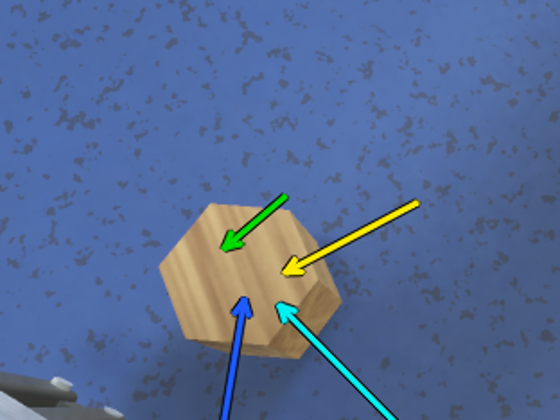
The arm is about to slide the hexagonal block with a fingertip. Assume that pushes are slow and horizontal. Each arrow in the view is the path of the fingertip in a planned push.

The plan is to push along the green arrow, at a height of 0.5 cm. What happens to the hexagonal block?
It slides, and turns counterclockwise by about 30° (seen from above).
